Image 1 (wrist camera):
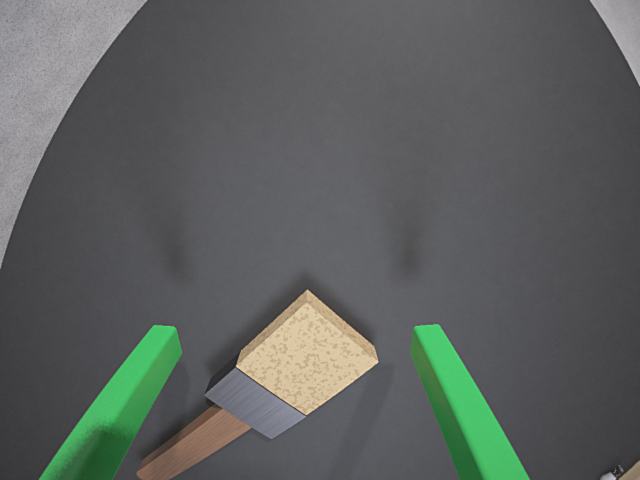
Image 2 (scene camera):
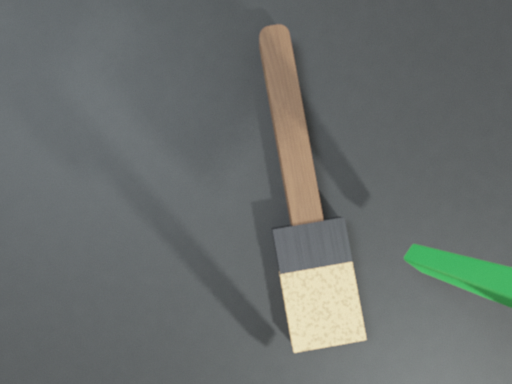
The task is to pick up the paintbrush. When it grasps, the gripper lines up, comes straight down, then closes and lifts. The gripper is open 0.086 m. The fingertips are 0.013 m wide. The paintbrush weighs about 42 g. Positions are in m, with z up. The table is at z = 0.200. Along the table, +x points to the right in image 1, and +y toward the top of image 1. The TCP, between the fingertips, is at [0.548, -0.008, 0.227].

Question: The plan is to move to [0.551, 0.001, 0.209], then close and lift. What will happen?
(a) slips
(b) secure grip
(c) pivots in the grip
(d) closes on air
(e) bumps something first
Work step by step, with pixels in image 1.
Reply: Open fingertips: [197, 300] and [410, 298]
Their height above the table: 0.009 m
Way in: clear.
The fingers overlap it by 0.003 m from their tips.
They meet a corner or a slope.
That's too steep for friction to hold.
Answer: a

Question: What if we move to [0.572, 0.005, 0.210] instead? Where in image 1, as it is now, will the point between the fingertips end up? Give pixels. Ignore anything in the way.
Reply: [355, 291]
